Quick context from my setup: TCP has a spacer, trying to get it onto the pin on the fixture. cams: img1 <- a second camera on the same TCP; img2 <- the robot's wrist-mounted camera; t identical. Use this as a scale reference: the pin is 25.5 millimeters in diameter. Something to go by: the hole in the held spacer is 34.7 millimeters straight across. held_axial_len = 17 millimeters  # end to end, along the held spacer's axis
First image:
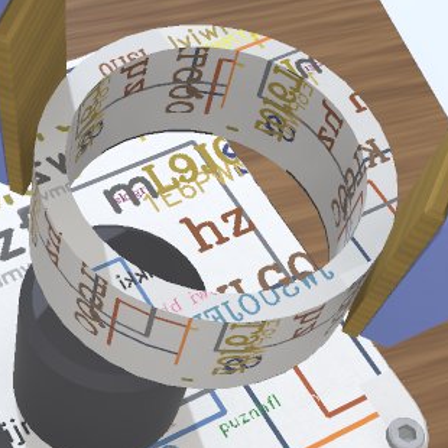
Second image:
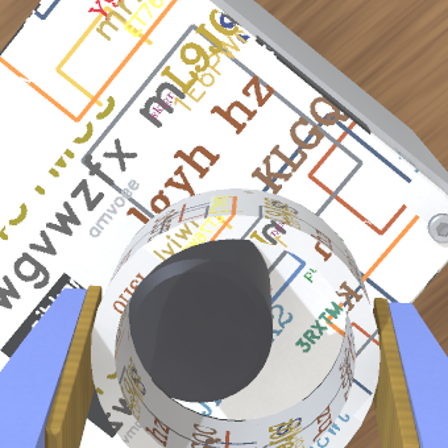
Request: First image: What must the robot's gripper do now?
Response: Shift the spacer 7.6 mm to the left and 5.8 mm nearer to the camera. Then guide it straight on.
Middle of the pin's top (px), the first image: (116, 298)
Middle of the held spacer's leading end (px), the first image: (193, 240)
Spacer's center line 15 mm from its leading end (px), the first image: (214, 170)
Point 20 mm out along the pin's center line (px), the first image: (135, 214)
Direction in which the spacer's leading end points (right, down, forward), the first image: [-0.07, 0.50, 0.86]
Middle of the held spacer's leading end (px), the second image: (237, 316)
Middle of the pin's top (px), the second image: (197, 335)
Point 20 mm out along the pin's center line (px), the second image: (191, 384)
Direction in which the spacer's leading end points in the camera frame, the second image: [0.03, -0.11, 0.99]
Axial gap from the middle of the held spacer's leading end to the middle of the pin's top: 9.1 mm
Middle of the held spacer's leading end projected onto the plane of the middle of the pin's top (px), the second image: (237, 296)
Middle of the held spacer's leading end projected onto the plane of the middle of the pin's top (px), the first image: (181, 277)
